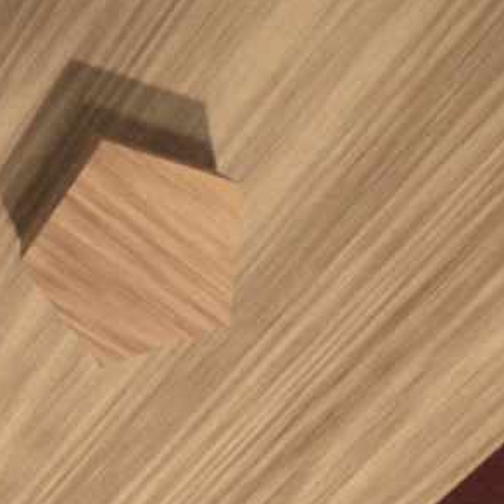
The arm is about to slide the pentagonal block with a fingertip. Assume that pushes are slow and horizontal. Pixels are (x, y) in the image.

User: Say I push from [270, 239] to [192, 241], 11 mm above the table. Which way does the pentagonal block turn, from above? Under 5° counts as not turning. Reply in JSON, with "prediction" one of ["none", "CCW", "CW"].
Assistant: {"prediction": "none"}
